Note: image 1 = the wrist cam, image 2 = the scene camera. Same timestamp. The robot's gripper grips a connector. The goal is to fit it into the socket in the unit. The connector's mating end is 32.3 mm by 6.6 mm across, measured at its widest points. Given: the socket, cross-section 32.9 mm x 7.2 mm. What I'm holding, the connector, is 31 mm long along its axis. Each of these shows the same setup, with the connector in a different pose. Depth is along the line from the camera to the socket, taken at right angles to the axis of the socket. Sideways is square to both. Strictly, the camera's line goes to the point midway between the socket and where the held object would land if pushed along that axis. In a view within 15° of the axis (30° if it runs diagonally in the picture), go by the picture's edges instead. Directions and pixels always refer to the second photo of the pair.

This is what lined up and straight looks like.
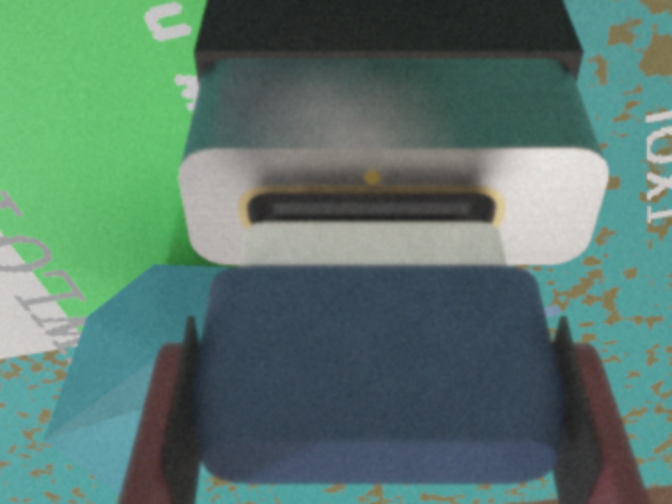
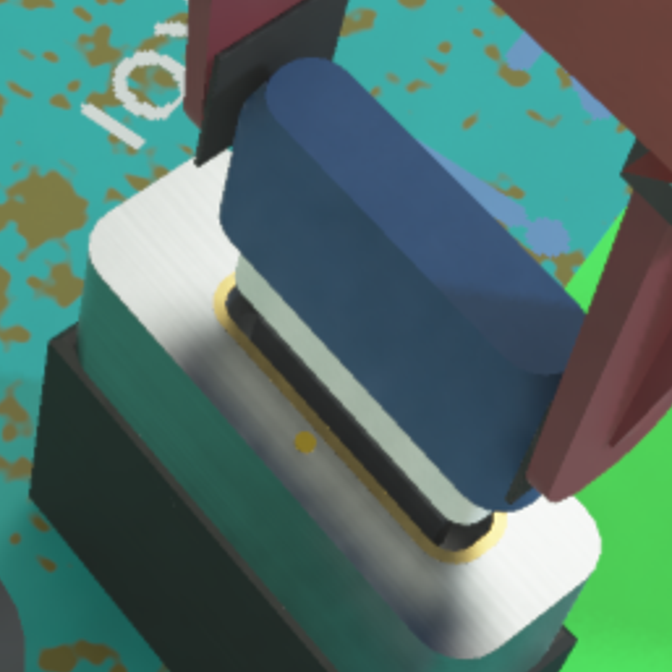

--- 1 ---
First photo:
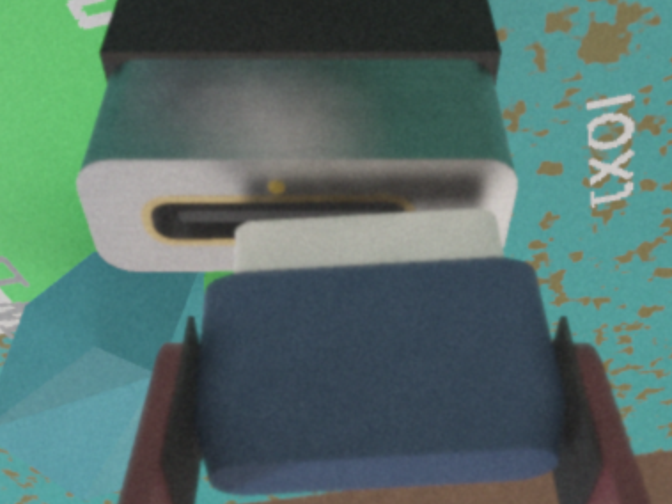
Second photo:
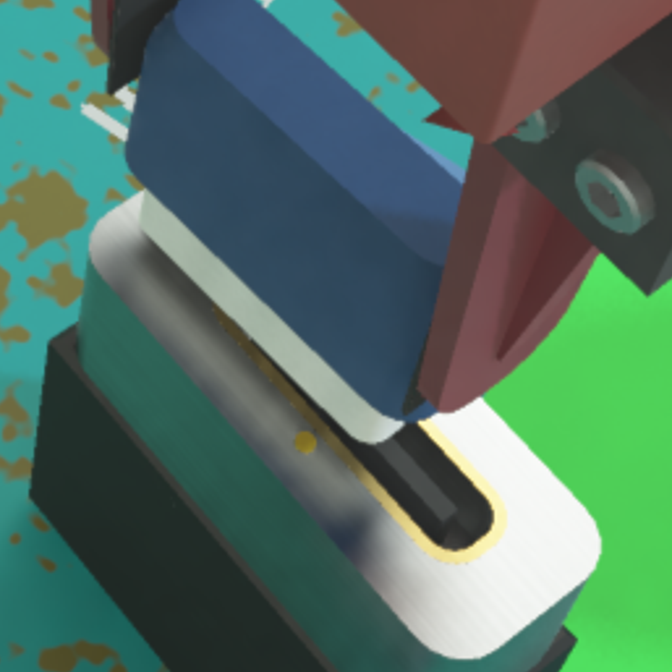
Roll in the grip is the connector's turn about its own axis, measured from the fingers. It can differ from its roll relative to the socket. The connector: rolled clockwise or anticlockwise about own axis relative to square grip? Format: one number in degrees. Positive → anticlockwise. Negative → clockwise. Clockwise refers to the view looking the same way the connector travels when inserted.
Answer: +2
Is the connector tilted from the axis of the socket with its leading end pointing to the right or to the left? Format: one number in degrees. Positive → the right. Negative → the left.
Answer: -1
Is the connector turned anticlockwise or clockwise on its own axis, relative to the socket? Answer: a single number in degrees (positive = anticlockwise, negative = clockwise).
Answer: +3
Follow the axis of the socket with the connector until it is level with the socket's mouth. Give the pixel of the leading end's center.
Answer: [264, 330]

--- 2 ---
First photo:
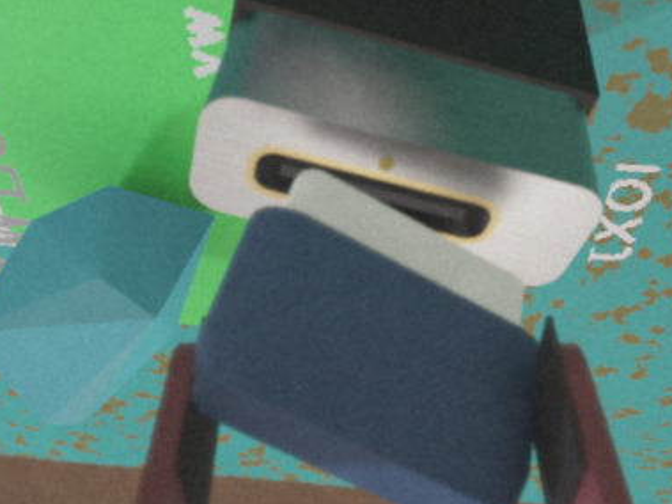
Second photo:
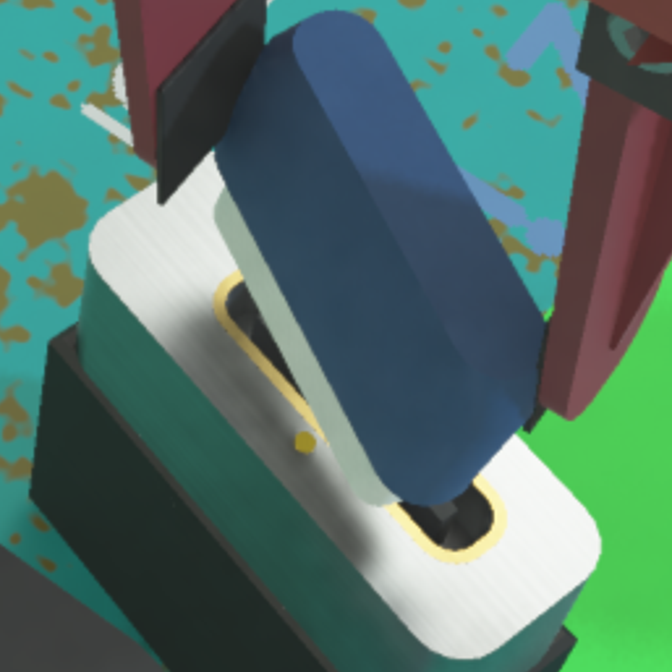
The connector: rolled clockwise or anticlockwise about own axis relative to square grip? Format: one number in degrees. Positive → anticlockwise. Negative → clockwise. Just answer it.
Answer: -27
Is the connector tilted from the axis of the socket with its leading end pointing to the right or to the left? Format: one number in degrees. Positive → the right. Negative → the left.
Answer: -9
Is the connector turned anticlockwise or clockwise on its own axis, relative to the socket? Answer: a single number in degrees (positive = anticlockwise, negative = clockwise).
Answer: -13
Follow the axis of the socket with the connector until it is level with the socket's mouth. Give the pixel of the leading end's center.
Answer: [299, 386]

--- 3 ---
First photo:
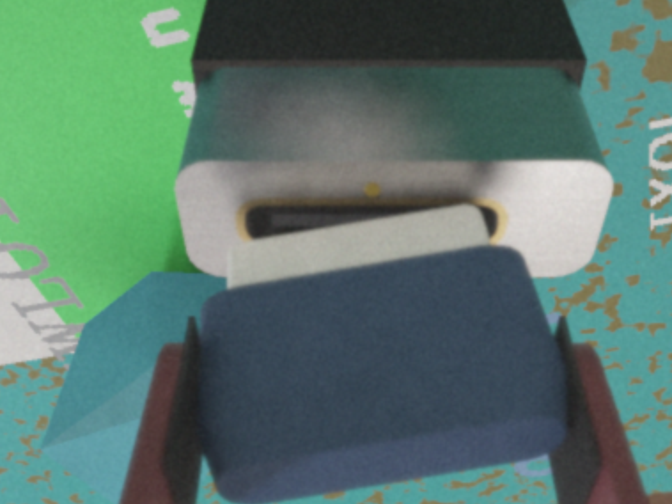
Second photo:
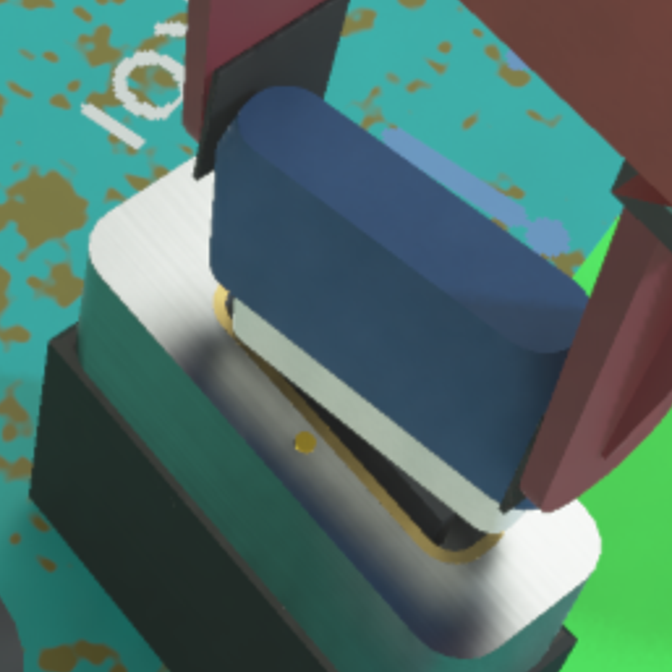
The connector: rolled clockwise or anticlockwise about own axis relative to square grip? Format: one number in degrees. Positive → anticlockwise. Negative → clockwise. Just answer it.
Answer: +7
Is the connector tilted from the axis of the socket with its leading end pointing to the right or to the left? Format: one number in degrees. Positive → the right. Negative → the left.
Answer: +5
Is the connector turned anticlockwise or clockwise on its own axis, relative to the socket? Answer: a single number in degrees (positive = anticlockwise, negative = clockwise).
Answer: +7
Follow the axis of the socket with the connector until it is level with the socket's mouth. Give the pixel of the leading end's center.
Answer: [372, 423]

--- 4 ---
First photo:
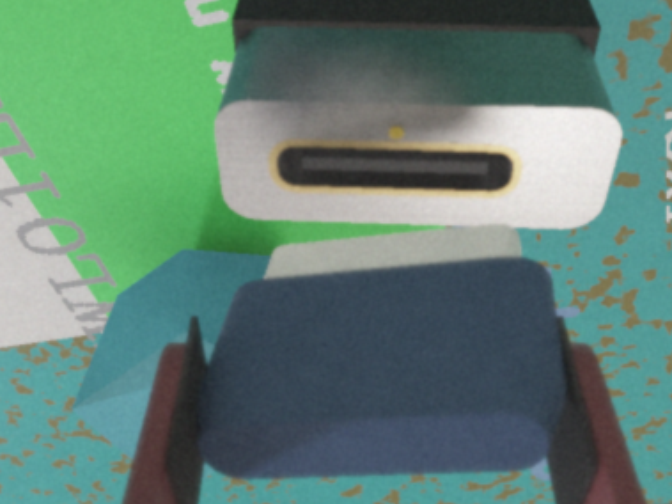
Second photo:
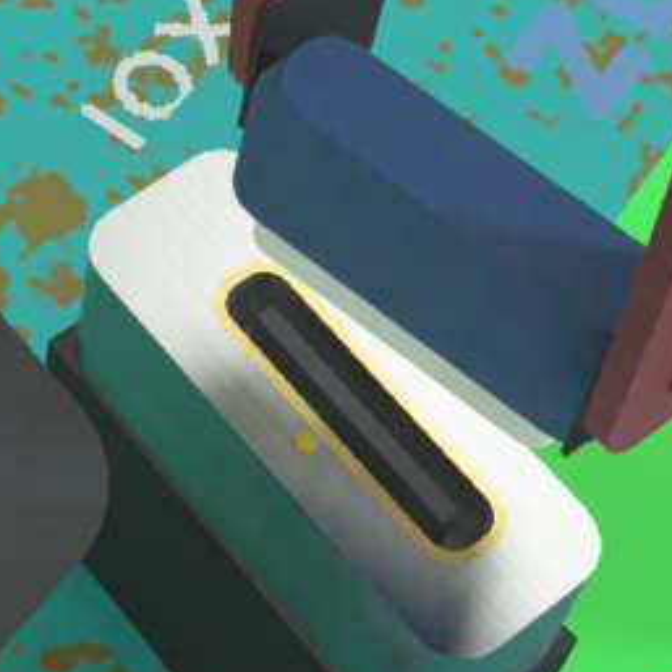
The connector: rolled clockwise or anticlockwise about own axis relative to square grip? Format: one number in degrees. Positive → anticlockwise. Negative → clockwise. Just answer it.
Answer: +13
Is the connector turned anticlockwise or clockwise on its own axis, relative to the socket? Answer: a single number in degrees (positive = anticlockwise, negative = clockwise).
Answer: +14
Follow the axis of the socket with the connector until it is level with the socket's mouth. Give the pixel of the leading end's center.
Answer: [383, 388]

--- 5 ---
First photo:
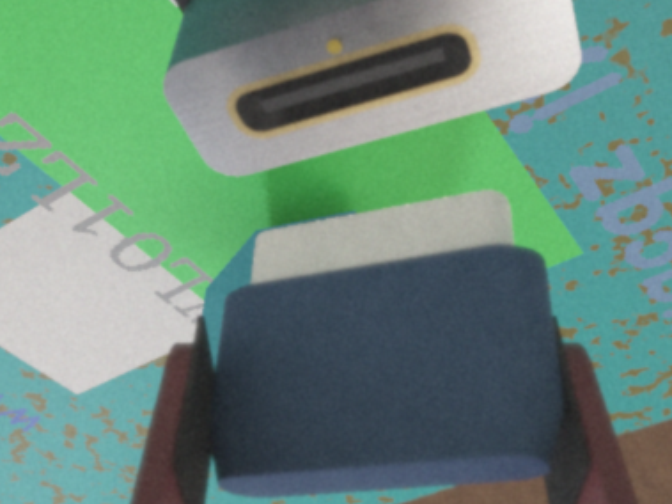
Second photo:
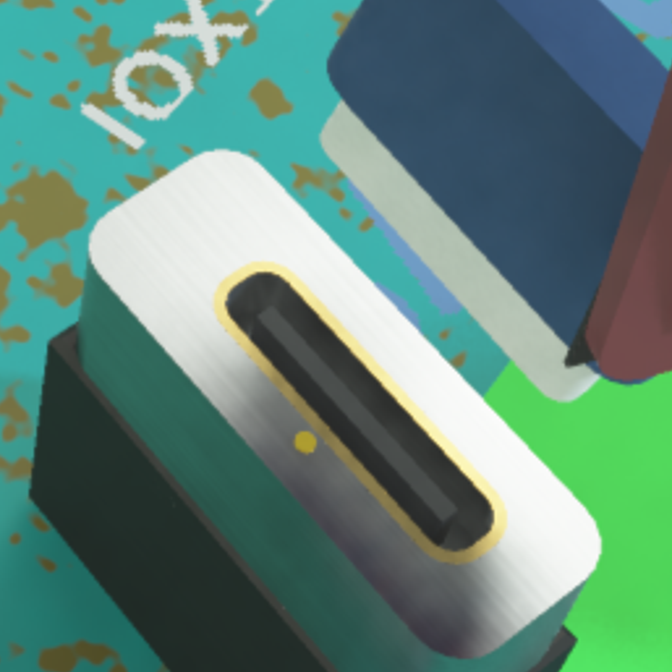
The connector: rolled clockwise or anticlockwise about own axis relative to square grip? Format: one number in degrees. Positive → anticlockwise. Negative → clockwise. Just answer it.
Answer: +21
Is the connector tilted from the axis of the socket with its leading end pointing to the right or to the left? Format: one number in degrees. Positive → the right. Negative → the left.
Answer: -11
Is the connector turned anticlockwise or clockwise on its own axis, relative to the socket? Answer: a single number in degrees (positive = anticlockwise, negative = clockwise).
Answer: +2
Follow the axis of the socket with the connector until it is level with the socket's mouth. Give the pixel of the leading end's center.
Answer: [416, 354]
